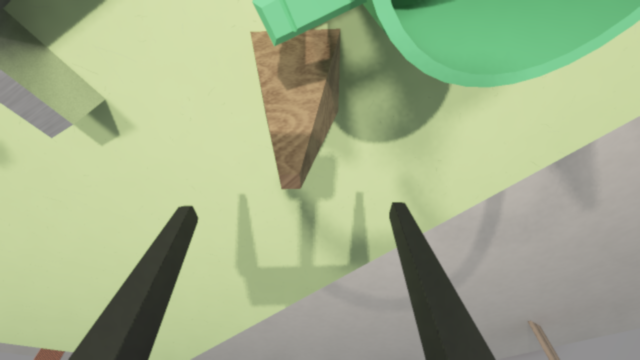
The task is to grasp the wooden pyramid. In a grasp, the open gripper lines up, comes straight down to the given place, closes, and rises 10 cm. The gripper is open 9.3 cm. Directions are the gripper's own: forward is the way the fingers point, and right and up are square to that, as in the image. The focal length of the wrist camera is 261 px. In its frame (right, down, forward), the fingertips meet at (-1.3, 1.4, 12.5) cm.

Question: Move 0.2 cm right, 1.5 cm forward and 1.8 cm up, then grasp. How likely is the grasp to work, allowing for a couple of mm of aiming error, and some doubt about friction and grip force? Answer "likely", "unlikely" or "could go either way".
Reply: could go either way

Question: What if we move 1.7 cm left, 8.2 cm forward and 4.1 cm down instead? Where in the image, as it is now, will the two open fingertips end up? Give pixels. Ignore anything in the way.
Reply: (223, 166) and (338, 165)

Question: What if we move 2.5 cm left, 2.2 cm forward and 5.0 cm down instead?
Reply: (192, 235) and (331, 232)

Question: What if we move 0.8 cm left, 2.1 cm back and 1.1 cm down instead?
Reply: (169, 265) and (377, 260)

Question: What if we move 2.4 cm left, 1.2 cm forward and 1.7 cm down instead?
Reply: (168, 216) and (336, 213)
